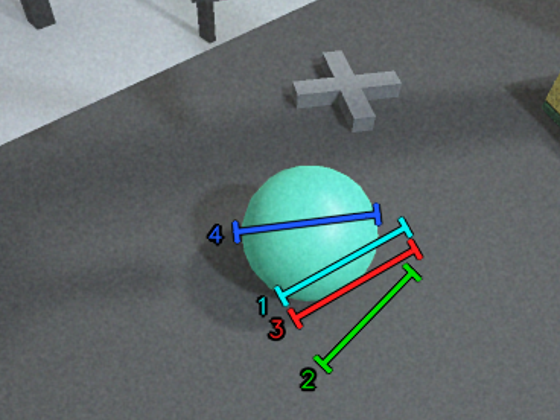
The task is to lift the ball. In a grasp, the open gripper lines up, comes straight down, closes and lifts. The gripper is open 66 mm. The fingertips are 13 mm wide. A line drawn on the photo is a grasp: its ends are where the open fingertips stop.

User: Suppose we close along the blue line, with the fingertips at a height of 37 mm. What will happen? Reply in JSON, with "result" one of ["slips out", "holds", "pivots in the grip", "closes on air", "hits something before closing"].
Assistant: {"result": "holds"}
